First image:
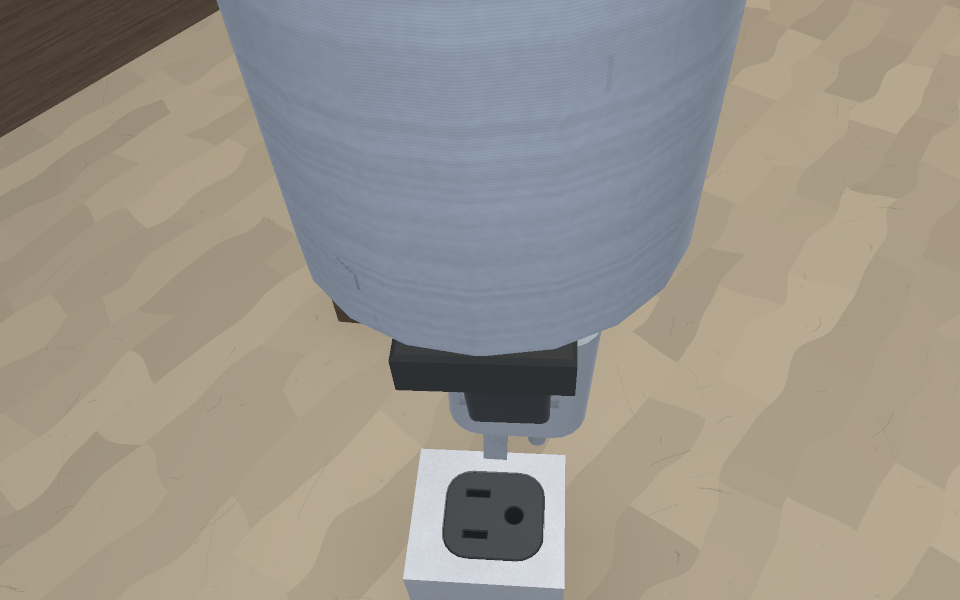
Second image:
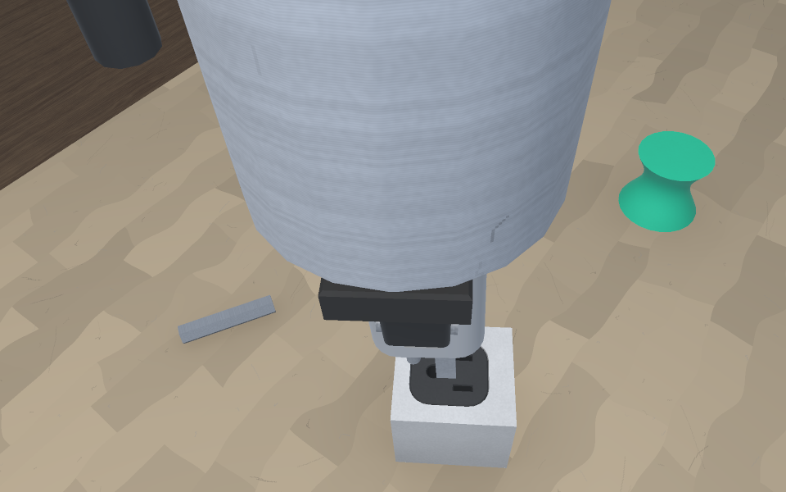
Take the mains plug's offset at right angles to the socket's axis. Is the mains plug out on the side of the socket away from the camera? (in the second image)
No
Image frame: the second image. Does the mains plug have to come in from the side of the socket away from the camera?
No
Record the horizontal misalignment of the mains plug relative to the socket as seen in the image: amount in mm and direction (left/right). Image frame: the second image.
6 mm left
